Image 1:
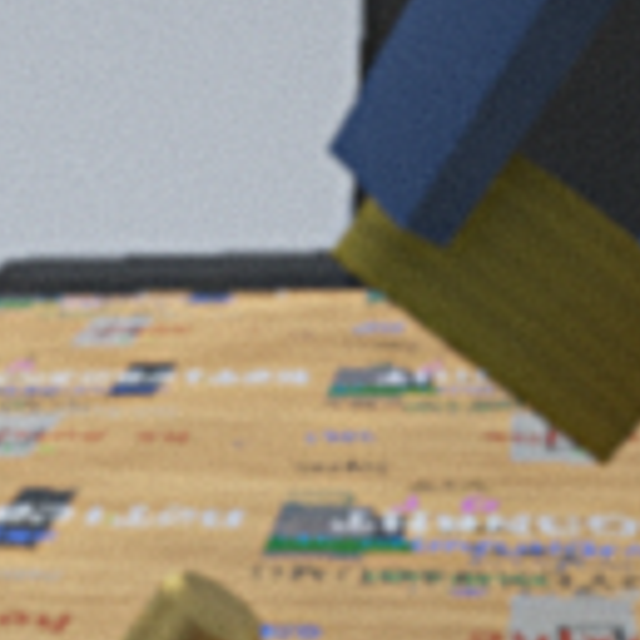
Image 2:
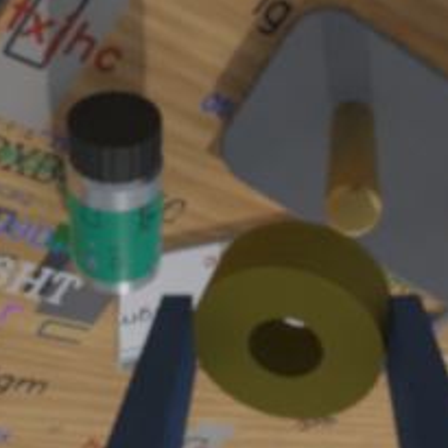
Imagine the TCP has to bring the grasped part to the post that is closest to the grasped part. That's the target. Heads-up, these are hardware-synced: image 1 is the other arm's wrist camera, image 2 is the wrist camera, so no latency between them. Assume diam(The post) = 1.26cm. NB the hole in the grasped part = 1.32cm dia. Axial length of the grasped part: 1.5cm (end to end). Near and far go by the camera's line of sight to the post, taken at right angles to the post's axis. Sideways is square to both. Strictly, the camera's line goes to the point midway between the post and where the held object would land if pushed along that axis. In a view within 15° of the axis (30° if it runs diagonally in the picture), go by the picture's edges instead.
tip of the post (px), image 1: (221, 601)
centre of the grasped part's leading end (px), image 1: (464, 360)
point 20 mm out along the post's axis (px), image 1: (342, 438)
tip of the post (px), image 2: (352, 212)
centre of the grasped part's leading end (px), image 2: (301, 297)
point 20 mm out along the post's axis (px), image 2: (352, 257)
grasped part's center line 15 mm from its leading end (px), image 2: (285, 347)
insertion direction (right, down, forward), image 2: [0.08, -0.34, 0.94]
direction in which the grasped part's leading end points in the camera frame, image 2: [0.20, -0.40, 0.90]
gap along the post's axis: 31 mm
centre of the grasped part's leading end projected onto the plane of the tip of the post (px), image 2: (310, 223)
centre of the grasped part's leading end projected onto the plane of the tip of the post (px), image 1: (274, 609)

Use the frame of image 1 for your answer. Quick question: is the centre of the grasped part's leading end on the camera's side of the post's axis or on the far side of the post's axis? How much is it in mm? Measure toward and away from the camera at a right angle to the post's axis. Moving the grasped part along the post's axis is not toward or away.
far side, 8 mm

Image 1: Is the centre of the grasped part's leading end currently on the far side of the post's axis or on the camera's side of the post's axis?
far side

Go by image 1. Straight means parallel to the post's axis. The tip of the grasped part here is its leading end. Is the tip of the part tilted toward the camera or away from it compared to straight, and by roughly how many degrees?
Toward the camera, 8°

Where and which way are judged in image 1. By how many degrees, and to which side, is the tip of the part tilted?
2° to the left

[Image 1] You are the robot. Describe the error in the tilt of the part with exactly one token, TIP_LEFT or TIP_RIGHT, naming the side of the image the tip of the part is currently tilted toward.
TIP_LEFT
